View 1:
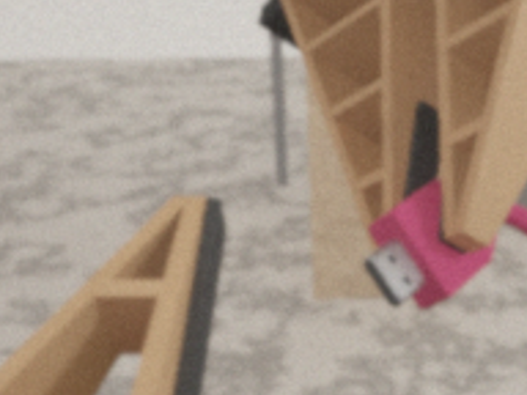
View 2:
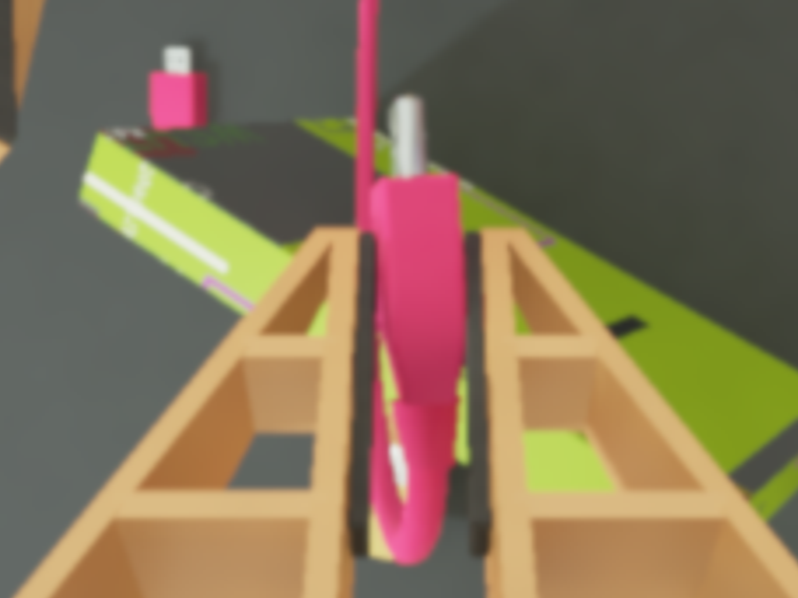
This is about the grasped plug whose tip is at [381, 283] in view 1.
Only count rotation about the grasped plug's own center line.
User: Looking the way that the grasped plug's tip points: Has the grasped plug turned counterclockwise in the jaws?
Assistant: no

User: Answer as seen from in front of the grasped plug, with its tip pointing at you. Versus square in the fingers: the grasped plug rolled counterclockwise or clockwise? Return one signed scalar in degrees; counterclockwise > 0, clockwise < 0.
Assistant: 5.8

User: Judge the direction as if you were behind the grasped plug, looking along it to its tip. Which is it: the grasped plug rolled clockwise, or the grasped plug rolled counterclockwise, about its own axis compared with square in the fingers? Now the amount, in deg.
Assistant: 5.8 deg clockwise
